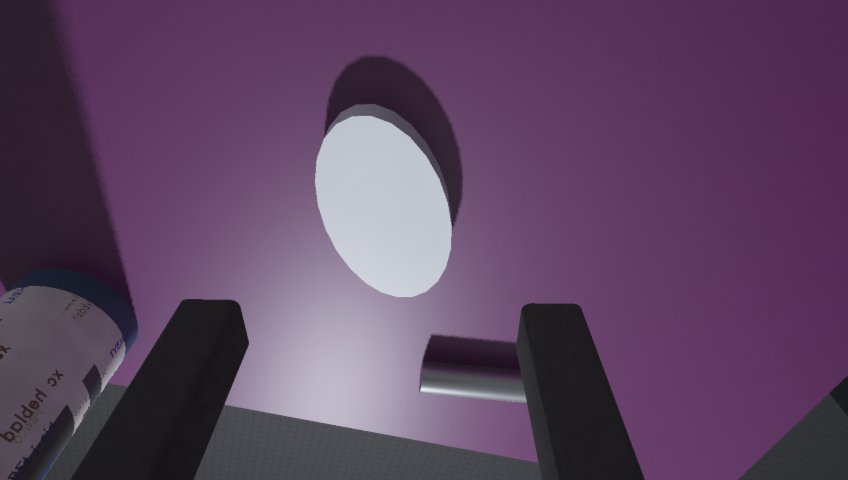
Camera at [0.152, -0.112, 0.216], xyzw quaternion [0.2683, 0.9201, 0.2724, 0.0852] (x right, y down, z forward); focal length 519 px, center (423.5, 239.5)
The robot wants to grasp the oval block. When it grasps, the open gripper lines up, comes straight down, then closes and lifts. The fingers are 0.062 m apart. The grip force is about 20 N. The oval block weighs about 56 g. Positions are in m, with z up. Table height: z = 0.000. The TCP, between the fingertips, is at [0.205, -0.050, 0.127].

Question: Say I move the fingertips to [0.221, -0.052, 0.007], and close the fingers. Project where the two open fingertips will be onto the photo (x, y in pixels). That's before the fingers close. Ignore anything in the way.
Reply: [298, 144] and [442, 145]

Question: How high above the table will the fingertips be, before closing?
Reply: 0.007 m

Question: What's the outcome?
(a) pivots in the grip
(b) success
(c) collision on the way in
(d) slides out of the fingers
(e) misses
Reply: d

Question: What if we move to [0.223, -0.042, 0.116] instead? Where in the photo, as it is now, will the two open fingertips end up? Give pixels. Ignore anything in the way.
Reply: [228, 339] and [463, 342]

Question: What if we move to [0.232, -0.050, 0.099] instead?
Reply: [206, 292] and [419, 295]
